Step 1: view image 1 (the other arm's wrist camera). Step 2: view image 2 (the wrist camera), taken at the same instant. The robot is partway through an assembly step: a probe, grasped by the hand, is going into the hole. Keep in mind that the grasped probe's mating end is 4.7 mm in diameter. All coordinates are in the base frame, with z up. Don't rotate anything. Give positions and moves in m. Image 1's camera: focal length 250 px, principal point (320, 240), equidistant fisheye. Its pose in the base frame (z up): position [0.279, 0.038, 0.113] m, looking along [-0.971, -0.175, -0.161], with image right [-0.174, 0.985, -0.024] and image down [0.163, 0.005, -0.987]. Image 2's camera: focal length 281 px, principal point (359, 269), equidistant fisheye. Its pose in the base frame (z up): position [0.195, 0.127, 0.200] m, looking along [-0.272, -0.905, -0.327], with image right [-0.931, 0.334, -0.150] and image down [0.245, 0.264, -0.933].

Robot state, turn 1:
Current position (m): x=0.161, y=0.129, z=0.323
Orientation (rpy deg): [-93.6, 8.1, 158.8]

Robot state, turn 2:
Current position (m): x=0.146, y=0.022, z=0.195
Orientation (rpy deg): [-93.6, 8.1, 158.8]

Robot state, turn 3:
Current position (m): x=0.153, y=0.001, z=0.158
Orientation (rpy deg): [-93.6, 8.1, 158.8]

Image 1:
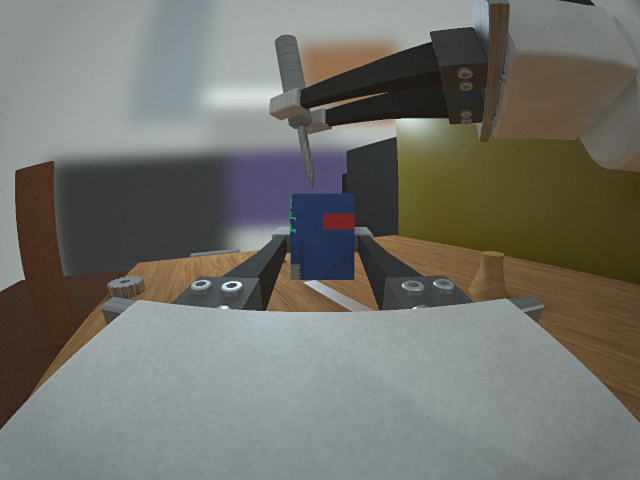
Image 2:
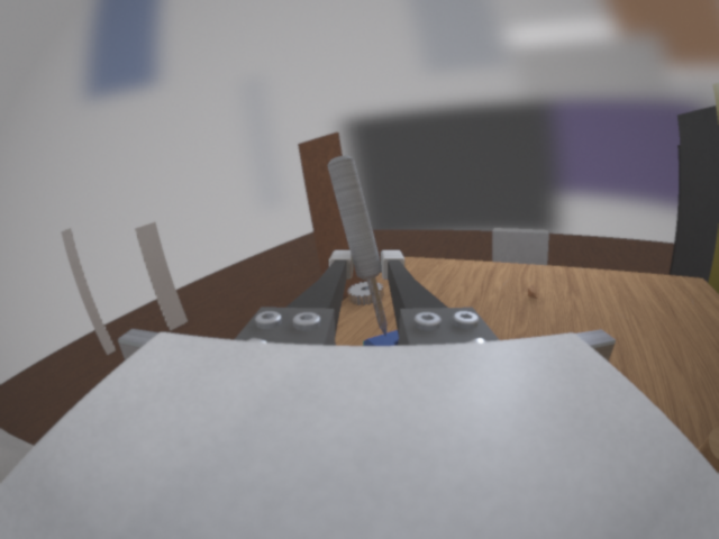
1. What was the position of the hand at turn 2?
x=0.146, y=0.022, z=0.195

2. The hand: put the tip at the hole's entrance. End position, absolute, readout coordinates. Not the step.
x=0.146, y=0.004, z=0.153
